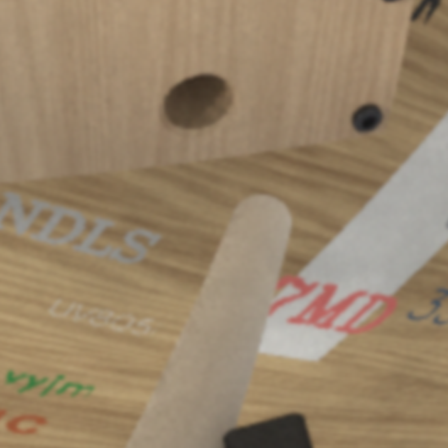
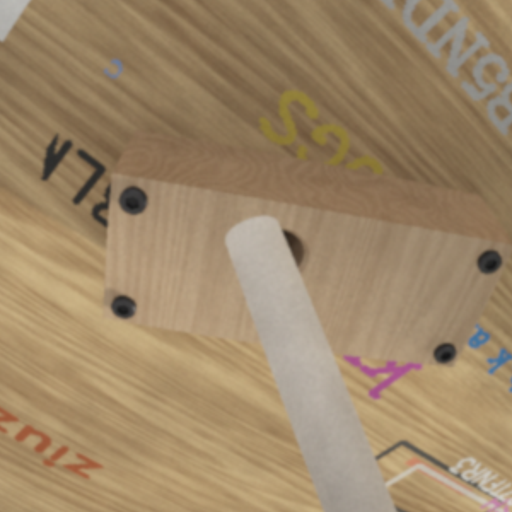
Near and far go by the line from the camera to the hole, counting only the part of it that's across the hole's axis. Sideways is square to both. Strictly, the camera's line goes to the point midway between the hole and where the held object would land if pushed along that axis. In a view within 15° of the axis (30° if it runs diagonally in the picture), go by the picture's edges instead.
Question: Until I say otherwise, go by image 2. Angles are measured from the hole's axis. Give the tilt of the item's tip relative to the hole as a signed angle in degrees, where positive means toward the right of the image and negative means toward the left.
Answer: -18°
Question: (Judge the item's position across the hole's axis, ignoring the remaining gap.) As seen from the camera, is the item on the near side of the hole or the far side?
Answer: near
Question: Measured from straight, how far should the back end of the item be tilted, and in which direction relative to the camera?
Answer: 30°, toward the camera
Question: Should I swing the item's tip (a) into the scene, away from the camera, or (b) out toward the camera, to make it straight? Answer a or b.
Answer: a
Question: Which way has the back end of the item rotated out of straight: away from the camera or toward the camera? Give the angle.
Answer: Away from the camera, 30°
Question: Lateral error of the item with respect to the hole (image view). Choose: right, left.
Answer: Left
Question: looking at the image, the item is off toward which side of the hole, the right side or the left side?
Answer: the left side
